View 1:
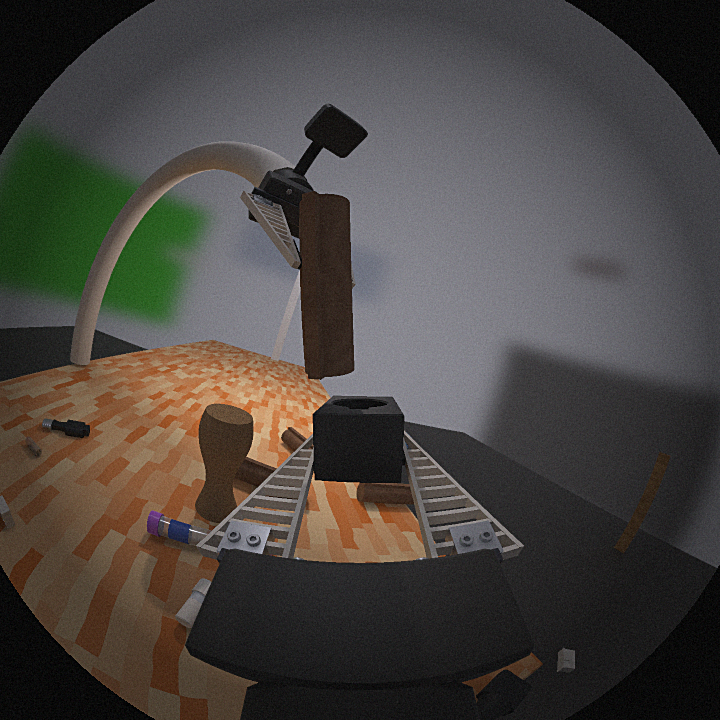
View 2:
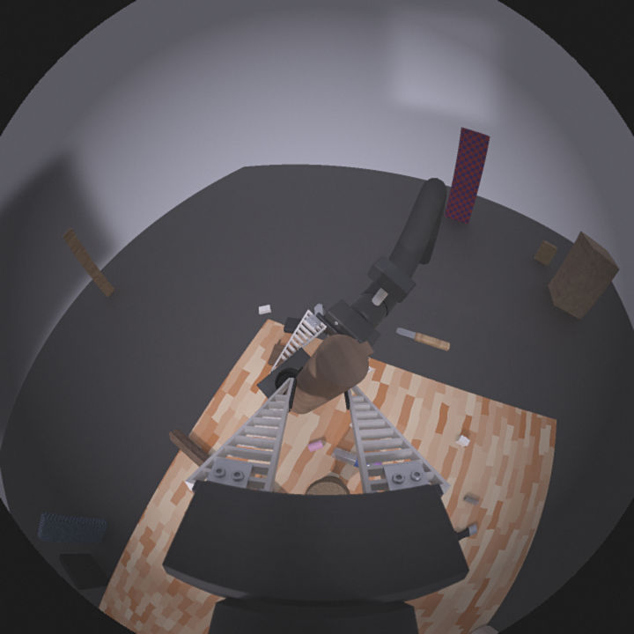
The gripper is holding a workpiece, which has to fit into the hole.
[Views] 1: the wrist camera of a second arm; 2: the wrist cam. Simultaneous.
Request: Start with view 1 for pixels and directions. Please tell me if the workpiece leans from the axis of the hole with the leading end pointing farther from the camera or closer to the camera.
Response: farther

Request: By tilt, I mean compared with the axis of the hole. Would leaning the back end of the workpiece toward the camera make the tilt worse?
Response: Yes

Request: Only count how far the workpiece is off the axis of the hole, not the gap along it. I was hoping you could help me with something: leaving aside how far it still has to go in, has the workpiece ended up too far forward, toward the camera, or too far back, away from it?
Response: back

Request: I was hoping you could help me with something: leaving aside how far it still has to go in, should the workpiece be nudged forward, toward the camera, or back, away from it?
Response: forward

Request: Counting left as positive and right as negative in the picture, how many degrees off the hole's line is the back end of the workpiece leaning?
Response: 3°

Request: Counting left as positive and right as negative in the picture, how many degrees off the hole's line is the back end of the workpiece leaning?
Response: 3°

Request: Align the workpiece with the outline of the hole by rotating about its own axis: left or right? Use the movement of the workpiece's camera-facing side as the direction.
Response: right

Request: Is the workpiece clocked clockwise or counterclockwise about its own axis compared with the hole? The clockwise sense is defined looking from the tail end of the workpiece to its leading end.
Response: clockwise
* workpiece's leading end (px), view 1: [329, 369]
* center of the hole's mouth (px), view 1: [359, 402]
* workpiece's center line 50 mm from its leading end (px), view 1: [326, 287]
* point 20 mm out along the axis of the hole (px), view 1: [360, 369]
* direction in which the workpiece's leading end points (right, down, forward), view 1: [0.03, 0.97, 0.22]
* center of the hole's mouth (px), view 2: [291, 383]
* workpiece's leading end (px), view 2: [300, 398]
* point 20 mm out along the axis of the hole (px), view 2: [291, 380]
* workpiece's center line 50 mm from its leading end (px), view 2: [315, 385]
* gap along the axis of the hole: 19.0 mm
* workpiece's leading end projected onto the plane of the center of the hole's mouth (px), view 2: [300, 399]
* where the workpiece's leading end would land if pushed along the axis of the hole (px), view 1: [329, 400]
